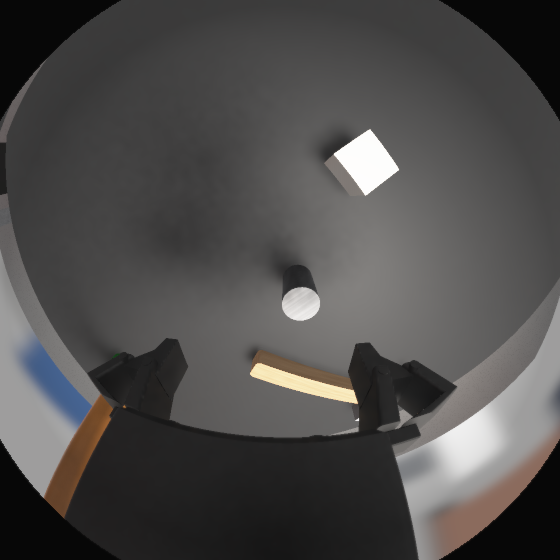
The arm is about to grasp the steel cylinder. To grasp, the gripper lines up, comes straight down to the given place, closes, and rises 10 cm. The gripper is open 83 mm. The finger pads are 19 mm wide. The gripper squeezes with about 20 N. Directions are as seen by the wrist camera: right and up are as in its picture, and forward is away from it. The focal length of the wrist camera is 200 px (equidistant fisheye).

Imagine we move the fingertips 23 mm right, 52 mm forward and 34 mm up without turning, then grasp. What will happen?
It's held firmly, and lifts cleanly.

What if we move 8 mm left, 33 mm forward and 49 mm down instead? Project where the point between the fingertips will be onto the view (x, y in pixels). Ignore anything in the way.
(257, 403)

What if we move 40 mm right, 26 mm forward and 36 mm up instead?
(335, 283)

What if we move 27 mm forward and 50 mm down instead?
(268, 410)

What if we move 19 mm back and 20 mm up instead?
(258, 328)
